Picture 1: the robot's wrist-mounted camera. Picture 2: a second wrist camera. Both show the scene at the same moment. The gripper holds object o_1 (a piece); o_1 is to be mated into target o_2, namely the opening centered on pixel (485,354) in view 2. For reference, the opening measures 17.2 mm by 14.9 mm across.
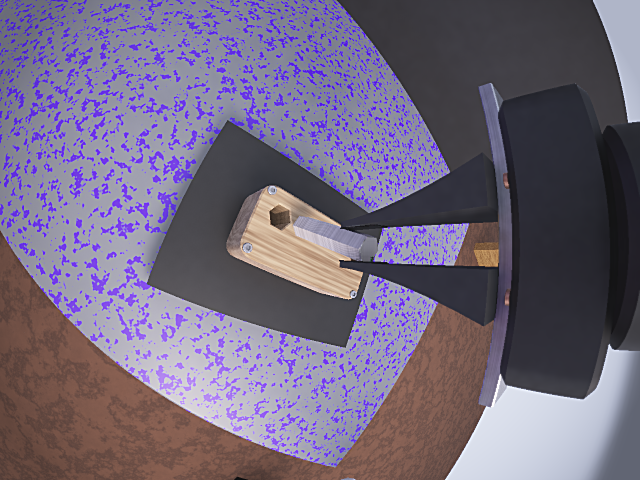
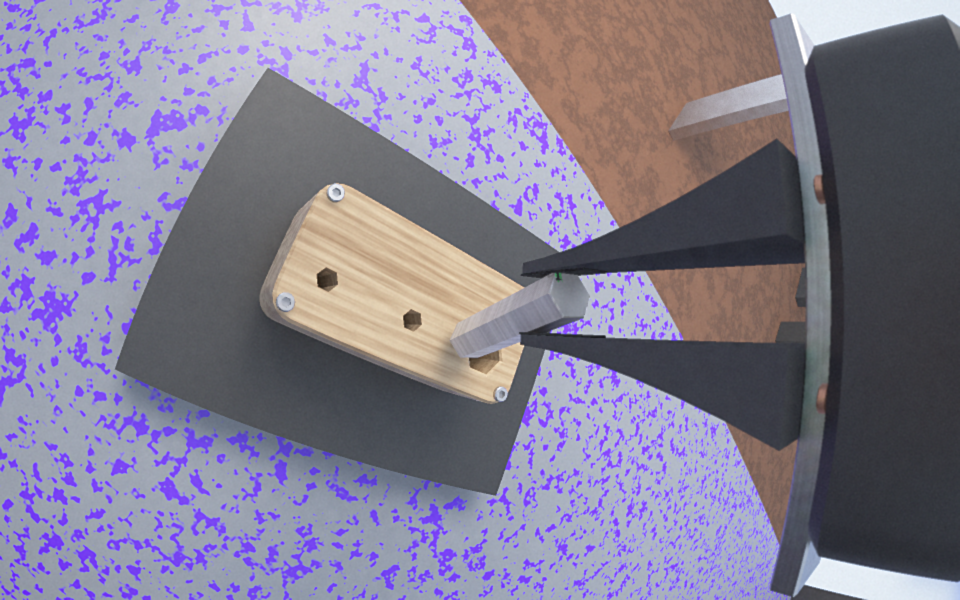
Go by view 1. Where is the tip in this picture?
(301, 226)
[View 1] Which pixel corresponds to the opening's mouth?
(280, 216)
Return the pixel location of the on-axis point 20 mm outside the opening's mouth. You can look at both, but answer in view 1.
(295, 213)
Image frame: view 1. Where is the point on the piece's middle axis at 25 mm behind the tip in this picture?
(324, 234)
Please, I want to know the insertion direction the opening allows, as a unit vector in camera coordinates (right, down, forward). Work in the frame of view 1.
[-0.57, 0.03, 0.82]
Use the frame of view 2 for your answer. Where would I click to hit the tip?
(467, 340)
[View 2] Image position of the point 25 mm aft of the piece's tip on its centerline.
(501, 325)
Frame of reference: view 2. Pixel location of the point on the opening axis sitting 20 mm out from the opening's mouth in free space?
(515, 357)
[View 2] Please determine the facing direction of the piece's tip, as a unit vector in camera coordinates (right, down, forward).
[-0.50, 0.29, 0.82]
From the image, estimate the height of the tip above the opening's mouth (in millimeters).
6.4 mm
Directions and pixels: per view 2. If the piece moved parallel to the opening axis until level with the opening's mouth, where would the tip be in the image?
(458, 339)
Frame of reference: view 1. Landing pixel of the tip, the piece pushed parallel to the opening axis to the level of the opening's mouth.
(297, 226)
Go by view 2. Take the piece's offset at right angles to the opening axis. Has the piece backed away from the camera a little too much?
No
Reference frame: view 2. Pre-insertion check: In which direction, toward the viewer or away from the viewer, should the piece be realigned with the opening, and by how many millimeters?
Away from the viewer, 13.6 mm
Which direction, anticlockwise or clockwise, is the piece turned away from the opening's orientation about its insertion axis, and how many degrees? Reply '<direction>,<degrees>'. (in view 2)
anticlockwise,21
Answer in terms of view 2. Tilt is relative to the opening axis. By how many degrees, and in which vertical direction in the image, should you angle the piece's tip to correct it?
14° up
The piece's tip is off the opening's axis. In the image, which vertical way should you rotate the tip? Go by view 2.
Up
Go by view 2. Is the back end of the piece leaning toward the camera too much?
Yes
